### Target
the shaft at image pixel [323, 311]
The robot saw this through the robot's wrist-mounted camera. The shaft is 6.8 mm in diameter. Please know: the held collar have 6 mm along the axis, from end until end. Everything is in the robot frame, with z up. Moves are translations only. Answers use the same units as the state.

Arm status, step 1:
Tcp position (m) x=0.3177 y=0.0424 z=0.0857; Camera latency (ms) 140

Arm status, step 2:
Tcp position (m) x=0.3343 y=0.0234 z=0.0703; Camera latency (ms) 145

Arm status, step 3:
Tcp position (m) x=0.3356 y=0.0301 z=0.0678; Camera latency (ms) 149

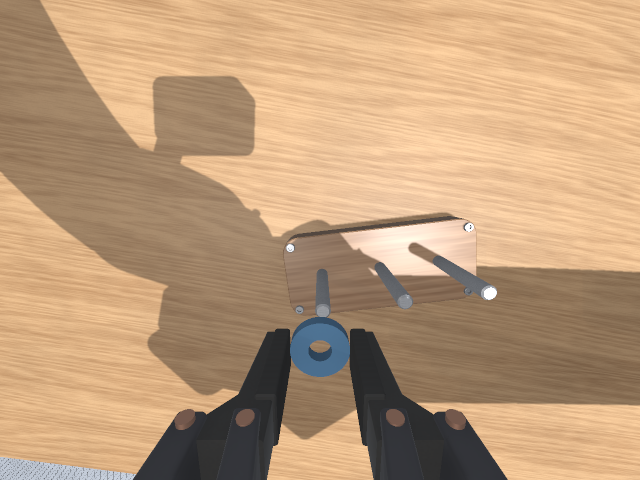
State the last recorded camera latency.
149 ms

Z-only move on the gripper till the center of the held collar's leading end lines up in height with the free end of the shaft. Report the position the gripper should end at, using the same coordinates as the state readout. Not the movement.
x=0.3356 y=0.0301 z=0.0676

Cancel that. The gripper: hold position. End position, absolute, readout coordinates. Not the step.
x=0.3356 y=0.0301 z=0.0678
